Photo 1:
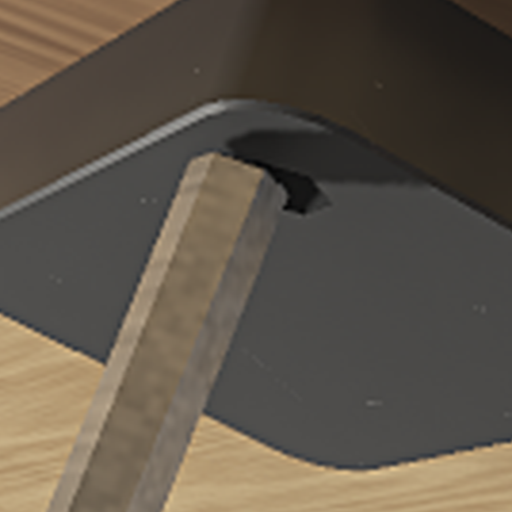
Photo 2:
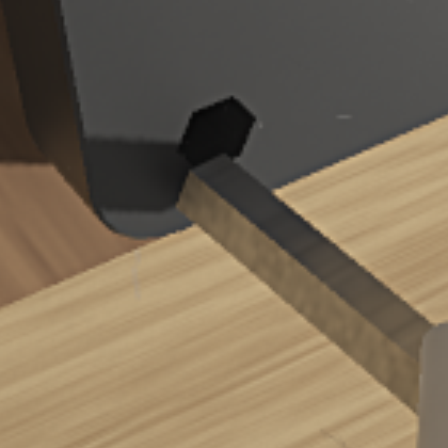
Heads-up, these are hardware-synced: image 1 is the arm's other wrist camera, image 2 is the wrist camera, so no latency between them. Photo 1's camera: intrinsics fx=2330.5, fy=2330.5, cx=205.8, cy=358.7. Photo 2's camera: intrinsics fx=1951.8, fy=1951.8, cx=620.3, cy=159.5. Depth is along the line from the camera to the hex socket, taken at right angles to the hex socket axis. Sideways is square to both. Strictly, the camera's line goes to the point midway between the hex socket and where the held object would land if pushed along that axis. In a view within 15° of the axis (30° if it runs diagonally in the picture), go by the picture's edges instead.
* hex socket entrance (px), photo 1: x=279, y=188
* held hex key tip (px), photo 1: x=241, y=171
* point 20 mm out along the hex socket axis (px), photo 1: x=200, y=426
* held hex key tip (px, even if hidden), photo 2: x=207, y=186
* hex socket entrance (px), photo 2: x=216, y=134
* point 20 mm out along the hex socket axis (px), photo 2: x=328, y=249
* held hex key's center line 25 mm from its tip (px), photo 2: x=373, y=326
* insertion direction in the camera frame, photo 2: [-0.61, -0.52, 0.60]
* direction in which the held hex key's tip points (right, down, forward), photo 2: [-0.70, -0.48, 0.53]
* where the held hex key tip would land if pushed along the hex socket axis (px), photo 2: x=200, y=179
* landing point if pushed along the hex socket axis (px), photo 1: x=247, y=155
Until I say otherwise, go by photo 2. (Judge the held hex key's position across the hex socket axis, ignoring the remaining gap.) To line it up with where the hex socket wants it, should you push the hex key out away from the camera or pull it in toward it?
Pull in
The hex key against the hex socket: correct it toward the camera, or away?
toward the camera
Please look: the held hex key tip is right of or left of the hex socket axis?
left
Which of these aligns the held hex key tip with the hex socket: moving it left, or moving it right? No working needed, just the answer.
right
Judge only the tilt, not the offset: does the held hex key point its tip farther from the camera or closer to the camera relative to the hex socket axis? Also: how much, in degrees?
closer, 3 deg
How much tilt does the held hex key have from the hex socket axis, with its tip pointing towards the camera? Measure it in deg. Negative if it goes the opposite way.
3
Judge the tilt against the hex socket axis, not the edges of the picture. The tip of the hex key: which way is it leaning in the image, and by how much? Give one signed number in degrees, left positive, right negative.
5°
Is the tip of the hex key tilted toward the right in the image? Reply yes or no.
no
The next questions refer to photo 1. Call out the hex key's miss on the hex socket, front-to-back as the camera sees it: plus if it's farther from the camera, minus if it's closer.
-3.8 mm
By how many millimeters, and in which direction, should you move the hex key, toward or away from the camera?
3.8 mm away from the camera
